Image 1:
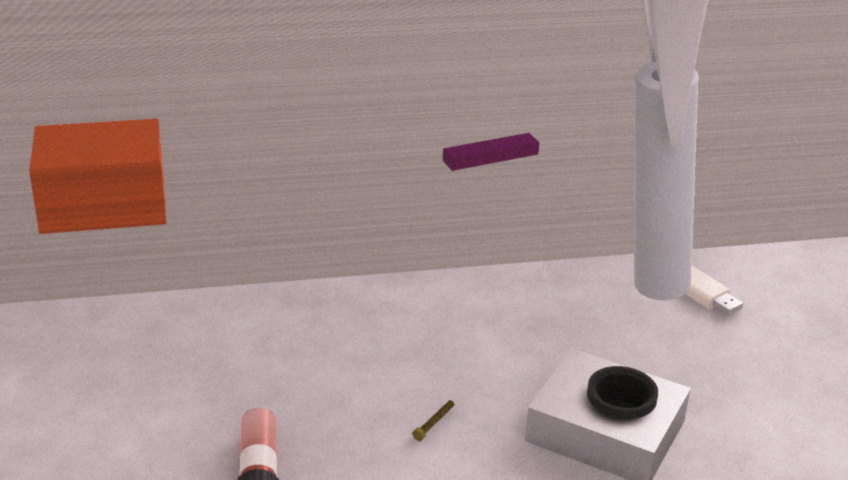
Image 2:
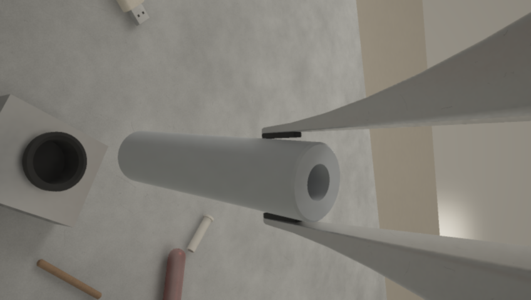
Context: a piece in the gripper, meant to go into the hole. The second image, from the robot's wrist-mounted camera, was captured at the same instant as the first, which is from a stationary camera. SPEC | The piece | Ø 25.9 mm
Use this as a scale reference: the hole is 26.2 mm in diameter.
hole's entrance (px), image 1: (623, 387)
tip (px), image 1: (662, 282)
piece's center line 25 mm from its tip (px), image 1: (663, 239)
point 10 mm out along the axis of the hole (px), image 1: (625, 371)
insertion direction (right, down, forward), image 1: [-0.03, 0.85, 0.53]
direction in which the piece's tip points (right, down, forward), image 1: [0.10, 0.80, 0.59]
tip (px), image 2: (142, 156)
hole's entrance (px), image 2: (58, 161)
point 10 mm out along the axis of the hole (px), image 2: (67, 161)
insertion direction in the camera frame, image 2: [-0.81, 0.01, 0.59]
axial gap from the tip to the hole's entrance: 61 mm
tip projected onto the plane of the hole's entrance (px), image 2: (77, 156)
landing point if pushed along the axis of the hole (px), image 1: (645, 385)
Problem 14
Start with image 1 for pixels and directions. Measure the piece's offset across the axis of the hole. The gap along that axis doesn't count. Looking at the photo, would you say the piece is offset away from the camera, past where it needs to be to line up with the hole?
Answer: Yes
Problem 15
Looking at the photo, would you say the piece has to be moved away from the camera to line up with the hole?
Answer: No
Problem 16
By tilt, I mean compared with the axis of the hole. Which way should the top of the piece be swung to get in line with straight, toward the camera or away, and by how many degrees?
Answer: Away from the camera, 6°
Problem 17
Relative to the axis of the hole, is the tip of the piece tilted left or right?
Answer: right
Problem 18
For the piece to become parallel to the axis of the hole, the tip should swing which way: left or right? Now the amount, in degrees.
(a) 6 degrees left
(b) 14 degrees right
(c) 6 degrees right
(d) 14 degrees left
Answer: a
